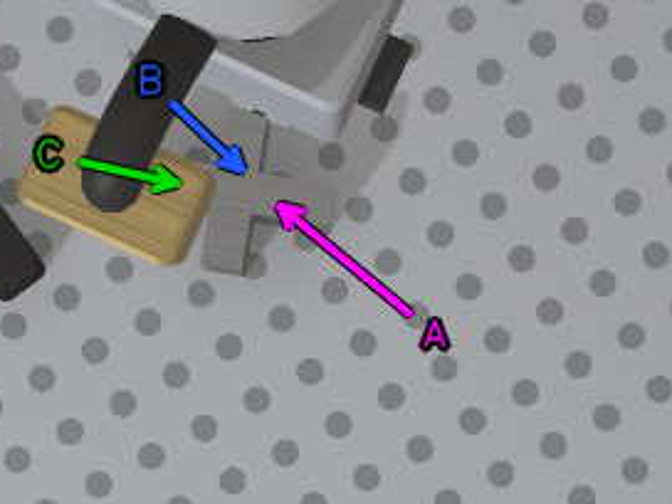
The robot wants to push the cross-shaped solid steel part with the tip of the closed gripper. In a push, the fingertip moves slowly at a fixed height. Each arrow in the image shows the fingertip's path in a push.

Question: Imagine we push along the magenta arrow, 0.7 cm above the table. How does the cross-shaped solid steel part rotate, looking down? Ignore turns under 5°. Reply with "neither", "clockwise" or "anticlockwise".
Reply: anticlockwise
